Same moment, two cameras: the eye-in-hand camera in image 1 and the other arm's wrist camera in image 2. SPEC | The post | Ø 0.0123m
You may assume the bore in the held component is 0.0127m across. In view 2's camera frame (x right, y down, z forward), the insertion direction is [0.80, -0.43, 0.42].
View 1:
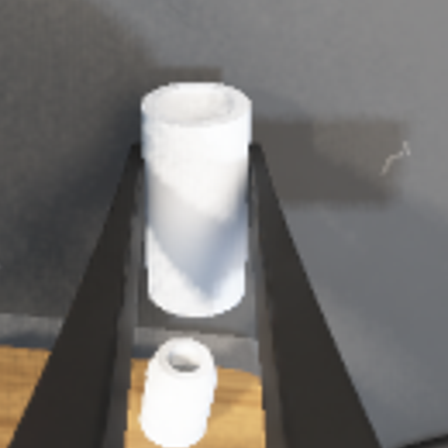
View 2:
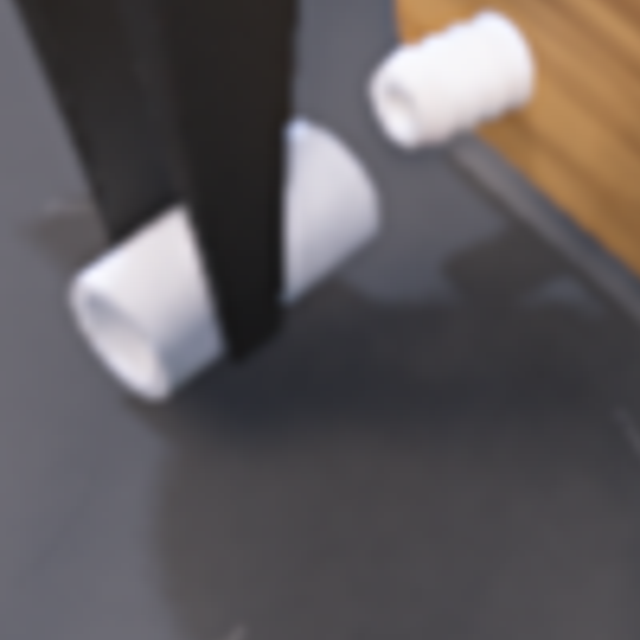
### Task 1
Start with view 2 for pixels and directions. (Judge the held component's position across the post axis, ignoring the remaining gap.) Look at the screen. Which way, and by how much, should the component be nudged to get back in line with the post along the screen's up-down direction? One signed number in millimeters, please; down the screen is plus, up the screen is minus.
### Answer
-5.2 mm
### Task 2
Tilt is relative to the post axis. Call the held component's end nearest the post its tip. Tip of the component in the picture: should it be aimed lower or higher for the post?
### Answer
lower
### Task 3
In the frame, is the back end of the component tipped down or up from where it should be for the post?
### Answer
down
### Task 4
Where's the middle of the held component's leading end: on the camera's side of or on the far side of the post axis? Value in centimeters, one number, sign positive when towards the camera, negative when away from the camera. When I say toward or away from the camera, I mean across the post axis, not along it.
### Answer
-0.65
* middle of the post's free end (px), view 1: (184, 359)
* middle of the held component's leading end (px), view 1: (196, 287)
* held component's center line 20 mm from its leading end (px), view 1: (196, 188)
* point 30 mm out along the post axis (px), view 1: (209, 227)
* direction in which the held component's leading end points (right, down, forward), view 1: [0.00, 0.87, 0.49]
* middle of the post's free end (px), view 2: (397, 107)
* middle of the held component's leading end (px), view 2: (332, 182)
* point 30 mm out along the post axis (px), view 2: (195, 195)
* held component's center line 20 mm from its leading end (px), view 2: (214, 269)
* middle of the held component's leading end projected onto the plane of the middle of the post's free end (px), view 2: (390, 156)
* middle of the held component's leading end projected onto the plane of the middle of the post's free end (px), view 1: (189, 324)
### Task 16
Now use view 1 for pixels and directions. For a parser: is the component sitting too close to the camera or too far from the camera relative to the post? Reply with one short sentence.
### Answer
It is too far from the camera.
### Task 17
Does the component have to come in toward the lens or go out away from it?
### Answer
in
